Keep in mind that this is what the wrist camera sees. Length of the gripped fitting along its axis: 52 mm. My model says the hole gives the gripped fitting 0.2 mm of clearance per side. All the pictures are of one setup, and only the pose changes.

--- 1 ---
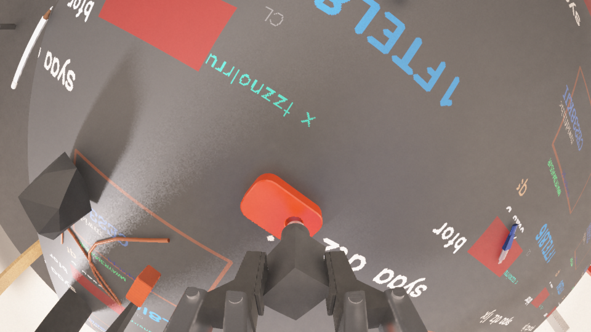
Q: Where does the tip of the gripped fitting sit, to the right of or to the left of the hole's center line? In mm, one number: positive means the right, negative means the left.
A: 1.0
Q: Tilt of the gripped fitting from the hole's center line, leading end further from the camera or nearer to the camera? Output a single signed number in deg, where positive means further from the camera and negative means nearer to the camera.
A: 6
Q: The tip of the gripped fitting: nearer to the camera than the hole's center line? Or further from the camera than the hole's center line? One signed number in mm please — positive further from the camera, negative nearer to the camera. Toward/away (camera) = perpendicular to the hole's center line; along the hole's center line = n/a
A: -4.4
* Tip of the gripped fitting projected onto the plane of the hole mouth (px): (295, 218)
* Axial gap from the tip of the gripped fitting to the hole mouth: 10.6 mm

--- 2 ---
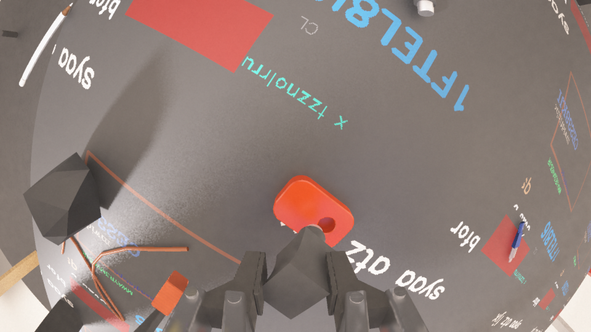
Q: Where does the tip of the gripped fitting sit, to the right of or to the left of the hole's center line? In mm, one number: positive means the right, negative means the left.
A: -8.2
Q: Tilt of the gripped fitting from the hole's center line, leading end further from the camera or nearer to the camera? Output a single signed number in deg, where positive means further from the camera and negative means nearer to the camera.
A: 6
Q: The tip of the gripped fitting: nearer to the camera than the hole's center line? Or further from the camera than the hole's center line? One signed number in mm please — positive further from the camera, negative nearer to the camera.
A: -4.2
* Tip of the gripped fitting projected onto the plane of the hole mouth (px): (312, 222)
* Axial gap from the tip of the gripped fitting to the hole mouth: 12.0 mm

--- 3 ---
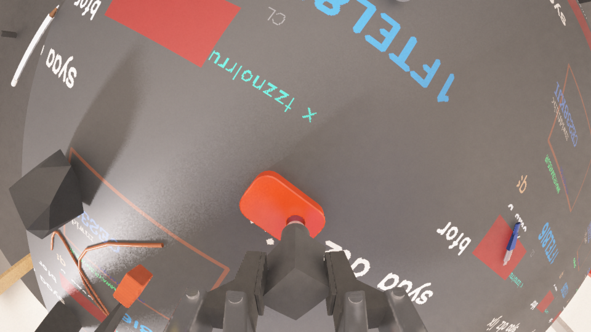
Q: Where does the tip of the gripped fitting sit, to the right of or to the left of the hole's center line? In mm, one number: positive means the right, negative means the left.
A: 0.0
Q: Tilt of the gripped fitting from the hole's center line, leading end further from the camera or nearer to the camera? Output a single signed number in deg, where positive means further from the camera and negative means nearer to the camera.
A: 0
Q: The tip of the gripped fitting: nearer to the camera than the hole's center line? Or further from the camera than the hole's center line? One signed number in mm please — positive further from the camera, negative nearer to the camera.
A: 0.0
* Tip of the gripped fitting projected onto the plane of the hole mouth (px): (295, 224)
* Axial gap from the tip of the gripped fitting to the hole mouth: 5.6 mm

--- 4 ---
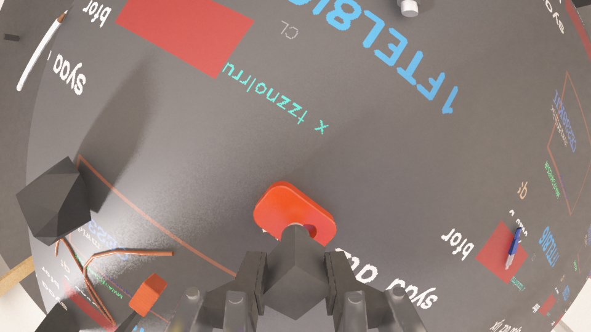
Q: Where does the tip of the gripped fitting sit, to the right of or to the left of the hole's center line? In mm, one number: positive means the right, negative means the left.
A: -7.0
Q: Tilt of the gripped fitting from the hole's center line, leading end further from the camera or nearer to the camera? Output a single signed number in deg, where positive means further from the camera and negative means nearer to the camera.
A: 0
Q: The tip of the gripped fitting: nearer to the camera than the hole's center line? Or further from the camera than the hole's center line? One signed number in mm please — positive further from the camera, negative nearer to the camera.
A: -5.7
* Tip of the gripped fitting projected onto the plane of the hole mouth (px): (295, 224)
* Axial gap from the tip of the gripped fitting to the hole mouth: 7.4 mm

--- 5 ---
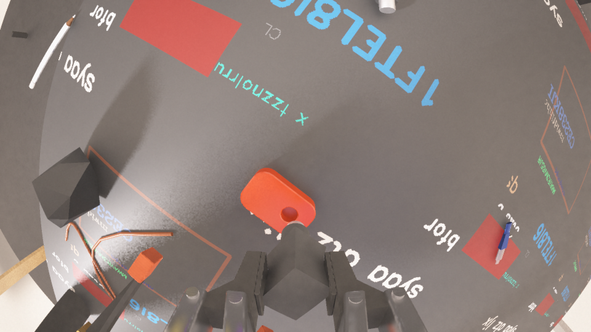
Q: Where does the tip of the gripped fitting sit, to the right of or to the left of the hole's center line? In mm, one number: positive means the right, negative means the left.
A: 4.7
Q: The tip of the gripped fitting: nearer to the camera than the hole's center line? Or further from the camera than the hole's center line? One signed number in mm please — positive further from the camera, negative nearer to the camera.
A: -3.6
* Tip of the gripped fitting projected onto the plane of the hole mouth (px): (297, 211)
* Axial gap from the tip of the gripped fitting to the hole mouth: 23.4 mm

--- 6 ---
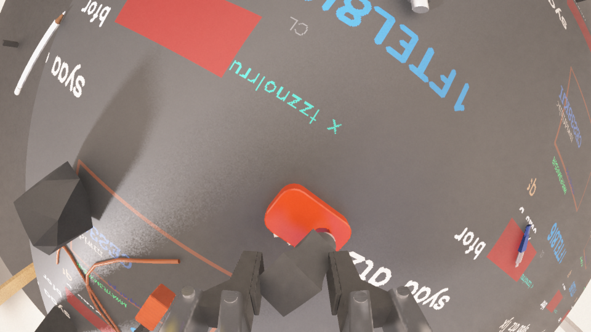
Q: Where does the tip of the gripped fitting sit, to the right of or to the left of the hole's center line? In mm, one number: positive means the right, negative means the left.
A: 1.9
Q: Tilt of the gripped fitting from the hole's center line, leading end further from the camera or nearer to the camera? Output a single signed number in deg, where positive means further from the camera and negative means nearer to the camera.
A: 14
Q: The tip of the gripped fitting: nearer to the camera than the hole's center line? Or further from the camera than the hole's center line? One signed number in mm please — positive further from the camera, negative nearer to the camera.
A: 0.7
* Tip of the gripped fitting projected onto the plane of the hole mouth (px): (325, 237)
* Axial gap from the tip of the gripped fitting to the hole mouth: 4.5 mm
